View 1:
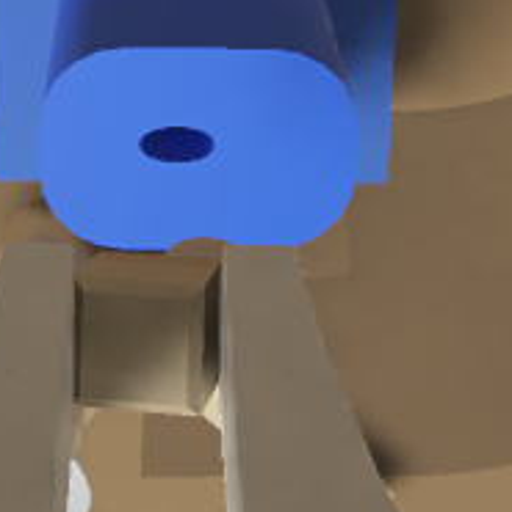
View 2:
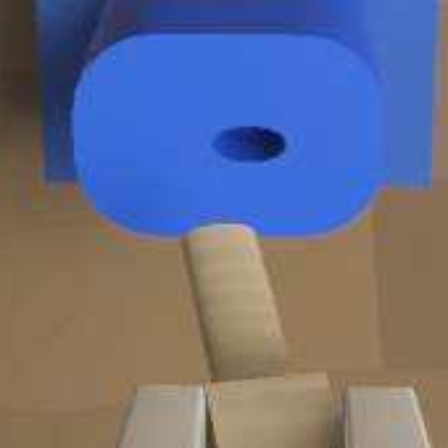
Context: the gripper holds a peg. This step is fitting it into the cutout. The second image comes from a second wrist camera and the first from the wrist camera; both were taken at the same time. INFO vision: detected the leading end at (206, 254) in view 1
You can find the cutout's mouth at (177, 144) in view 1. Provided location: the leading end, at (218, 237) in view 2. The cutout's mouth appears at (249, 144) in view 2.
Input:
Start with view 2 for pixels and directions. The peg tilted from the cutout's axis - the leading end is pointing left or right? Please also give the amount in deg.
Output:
11 degrees left

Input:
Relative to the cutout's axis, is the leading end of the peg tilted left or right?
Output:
left

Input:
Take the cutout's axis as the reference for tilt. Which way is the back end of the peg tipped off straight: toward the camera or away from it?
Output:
The back end is tipped away from the camera.

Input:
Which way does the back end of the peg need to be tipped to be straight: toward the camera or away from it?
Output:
The back end needs to be tipped toward the camera.

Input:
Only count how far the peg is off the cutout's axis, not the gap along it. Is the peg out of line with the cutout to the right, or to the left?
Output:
left

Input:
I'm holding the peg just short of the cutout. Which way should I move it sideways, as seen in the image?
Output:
Right.
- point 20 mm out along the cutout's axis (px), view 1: (179, 222)
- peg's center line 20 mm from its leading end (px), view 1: (171, 300)
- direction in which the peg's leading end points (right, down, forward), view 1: [0.19, -0.06, 0.98]
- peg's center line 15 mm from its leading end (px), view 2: (242, 338)
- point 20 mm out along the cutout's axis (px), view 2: (245, 213)
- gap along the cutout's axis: 27 mm
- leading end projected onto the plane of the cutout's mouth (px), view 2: (226, 142)
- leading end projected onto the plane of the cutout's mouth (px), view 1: (200, 146)
